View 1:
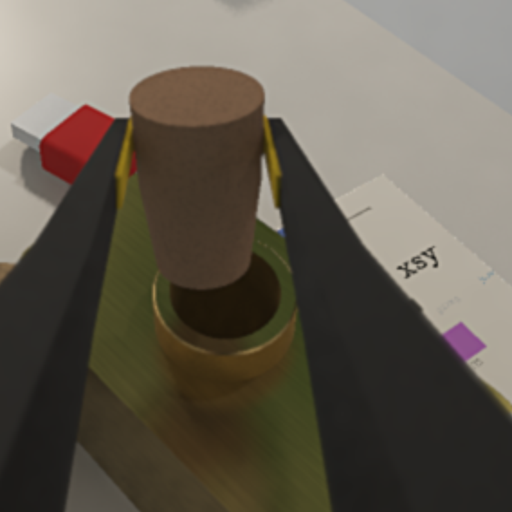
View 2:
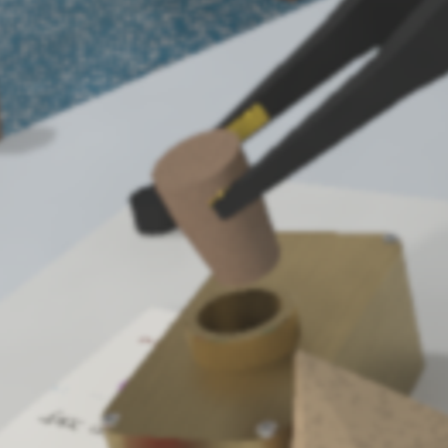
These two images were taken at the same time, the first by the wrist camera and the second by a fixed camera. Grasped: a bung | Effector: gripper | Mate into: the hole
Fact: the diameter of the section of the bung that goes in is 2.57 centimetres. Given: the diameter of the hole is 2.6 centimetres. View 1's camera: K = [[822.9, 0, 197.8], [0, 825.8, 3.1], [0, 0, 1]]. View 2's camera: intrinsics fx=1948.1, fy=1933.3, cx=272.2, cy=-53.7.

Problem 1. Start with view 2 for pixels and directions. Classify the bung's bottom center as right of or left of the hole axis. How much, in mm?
5.6 mm right
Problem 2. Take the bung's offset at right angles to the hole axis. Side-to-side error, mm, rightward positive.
5.6 mm
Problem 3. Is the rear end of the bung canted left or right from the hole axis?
left
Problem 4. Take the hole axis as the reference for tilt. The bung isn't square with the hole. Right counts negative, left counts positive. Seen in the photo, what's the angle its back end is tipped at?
12.3°
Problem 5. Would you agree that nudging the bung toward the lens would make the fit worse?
Yes
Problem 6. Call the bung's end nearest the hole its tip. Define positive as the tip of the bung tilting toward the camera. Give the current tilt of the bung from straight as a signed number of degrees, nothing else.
-5.5
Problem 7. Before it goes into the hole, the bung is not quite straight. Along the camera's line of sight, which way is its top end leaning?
Toward the camera
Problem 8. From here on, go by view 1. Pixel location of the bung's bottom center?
(203, 257)
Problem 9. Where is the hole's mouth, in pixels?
(225, 289)
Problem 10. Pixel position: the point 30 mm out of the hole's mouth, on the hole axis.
(226, 197)
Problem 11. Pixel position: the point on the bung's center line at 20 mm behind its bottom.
(200, 177)
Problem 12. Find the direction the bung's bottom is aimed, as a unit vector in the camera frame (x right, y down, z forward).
[0.04, 0.94, 0.34]
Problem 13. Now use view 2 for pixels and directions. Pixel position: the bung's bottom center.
(248, 264)
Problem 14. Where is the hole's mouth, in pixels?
(239, 311)
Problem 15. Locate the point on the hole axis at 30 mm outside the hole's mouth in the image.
(219, 221)
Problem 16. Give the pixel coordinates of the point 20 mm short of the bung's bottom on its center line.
(221, 211)
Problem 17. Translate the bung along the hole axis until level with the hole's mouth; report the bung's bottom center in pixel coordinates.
(259, 312)
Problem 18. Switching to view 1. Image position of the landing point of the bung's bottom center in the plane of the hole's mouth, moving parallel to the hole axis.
(203, 305)
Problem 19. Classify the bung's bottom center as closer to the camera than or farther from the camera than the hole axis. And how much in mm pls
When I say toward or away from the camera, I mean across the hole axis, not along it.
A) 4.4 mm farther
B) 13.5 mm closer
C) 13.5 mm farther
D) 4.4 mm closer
D
